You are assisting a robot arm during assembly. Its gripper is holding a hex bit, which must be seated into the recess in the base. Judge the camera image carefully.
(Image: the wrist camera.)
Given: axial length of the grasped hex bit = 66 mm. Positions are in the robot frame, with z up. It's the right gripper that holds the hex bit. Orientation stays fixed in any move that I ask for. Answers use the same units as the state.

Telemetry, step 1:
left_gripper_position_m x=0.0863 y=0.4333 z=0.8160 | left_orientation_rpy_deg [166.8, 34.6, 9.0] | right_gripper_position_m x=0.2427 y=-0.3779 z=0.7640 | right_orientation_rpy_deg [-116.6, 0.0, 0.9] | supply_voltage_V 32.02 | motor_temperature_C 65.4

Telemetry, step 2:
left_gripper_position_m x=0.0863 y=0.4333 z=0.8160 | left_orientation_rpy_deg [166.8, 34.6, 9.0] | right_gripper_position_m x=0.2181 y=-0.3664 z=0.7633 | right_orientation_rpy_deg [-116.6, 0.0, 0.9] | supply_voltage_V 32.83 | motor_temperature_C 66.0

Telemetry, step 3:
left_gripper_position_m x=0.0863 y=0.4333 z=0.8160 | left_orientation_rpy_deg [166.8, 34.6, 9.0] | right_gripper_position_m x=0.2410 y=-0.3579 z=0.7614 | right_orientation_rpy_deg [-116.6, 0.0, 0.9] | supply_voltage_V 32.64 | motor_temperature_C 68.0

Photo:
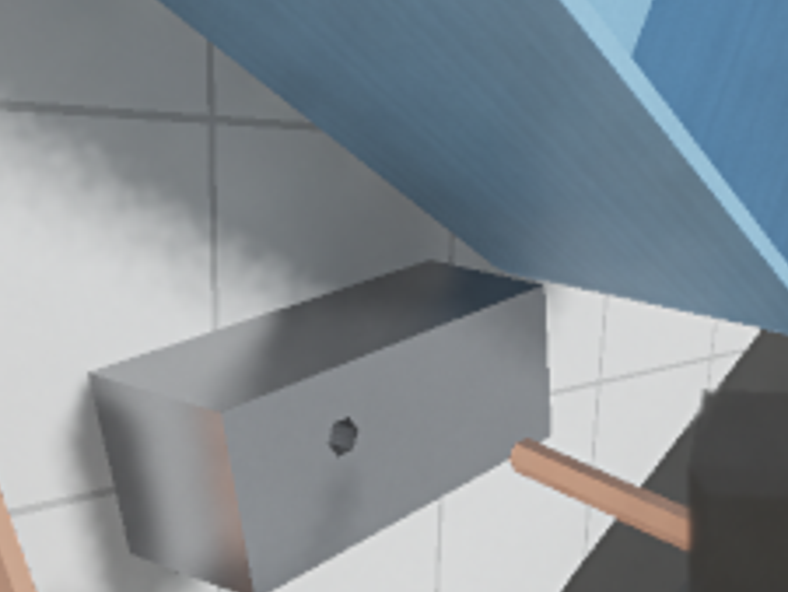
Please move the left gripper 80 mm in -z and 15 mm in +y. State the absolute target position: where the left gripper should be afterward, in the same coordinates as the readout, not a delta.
x=0.0863 y=0.4483 z=0.7360

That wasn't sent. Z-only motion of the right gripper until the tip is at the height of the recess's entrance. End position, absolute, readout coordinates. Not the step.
x=0.2410 y=-0.3579 z=0.7352

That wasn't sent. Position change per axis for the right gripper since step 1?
x=-0.0017 y=0.0200 z=-0.0026
